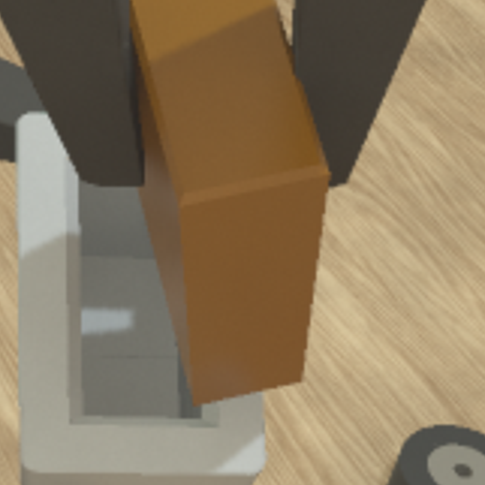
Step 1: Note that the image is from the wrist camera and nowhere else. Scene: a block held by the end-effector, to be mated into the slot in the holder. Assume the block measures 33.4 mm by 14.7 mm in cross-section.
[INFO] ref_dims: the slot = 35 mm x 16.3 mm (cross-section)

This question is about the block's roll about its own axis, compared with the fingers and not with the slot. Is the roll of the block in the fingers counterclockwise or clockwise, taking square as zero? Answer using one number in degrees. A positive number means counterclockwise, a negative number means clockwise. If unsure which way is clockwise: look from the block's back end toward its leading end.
14.6
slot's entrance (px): (140, 290)
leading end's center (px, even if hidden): (218, 287)
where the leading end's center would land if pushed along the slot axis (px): (214, 297)
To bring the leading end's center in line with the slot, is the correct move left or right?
left
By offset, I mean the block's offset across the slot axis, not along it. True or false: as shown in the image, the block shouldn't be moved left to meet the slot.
False
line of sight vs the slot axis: 26.6°
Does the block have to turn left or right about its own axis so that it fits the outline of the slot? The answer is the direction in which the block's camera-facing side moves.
left
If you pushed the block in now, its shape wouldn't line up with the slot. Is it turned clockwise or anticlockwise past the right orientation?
It's turned anticlockwise past it.
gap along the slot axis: 3.0 mm
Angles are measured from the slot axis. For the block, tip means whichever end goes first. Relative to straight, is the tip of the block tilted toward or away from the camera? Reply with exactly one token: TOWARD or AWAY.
TOWARD
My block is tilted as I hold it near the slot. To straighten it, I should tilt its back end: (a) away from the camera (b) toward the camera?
b
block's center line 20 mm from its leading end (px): (216, 196)
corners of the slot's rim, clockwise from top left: (78, 169), (195, 176), (204, 413), (83, 411)
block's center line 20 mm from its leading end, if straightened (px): (245, 210)
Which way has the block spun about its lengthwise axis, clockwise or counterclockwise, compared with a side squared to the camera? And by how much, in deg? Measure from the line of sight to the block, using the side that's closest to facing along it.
12.6° counterclockwise
